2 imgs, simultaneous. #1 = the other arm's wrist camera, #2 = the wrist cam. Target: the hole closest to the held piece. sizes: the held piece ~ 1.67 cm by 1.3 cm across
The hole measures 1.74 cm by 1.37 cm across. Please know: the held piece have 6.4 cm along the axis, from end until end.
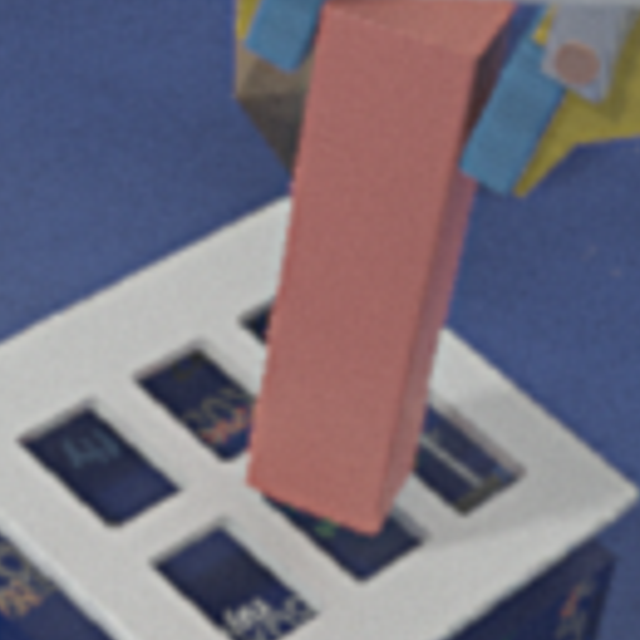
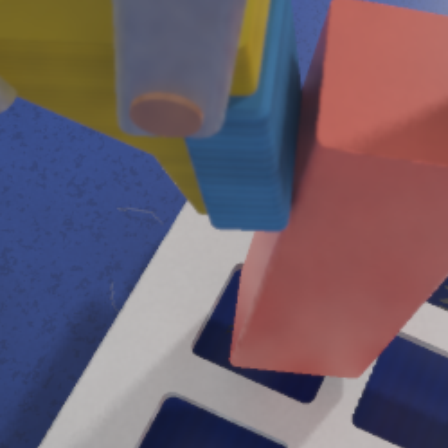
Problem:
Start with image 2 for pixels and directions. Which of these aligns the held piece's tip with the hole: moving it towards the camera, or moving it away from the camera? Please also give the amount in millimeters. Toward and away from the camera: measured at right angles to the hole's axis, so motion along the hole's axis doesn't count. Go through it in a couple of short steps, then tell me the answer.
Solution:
Image 2: tip at (301, 321), hole at (273, 331)
Image 1: tip at (327, 478), hole at (345, 515)
Let g be the gap along the axis, d the offset away from image 2's camera, and s the offset to the right in image 2
s ≈ 3.6 mm
In image 2 it looks 1.0 mm out along the axis: 0.32 g + 0.95 d - 0.04 s = 1.0
In image 1 it looks 3.2 mm out along the axis: 0.71 g - 0.71 d + 0.02 s = 3.2
Solving: g = 4.2 mm, d = -0.2 mm
Final answer: 0.2 mm away
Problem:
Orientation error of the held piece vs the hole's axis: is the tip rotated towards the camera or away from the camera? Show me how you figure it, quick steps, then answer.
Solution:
Tip at (301, 321)
50 mm back along its center line: (390, 160)
If it were straight, that would be at (311, 126)
The difference has a component of 30.4 px towards the camera
At about 10.16 px/mm, that's 30.4 / 10.16 = 3.0 mm
Its tail end leans asin(3.0 / 50) = 3° that way, so its tip points away from the camera
Final answer: away
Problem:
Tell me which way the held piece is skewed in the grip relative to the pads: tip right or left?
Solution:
left
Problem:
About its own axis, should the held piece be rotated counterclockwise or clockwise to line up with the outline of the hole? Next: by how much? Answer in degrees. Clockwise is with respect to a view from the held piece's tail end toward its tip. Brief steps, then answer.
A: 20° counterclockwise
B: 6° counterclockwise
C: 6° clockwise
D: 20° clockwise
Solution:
Across its tip, its midline runs from (235, 314) to (365, 328)
Matched to the hole, that would run from (242, 292) to (359, 350)
So it's rolled about 20° counterclockwise
Final answer: D
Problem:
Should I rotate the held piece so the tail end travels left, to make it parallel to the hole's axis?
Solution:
yes
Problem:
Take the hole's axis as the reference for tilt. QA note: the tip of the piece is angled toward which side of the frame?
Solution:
Left
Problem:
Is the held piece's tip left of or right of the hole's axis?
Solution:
right
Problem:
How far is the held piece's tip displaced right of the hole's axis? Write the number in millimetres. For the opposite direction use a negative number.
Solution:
3.6
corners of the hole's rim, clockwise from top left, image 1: (255, 493), (331, 446), (435, 537), (360, 587)
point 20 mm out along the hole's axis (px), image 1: (392, 399)
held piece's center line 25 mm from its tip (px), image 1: (360, 309)
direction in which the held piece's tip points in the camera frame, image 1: [-0.14, 0.74, 0.66]
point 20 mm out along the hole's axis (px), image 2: (272, 272)
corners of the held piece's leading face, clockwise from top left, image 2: (242, 264), (368, 280), (361, 379), (228, 366)
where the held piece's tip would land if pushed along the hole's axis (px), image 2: (300, 332)
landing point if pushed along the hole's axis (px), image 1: (318, 502)
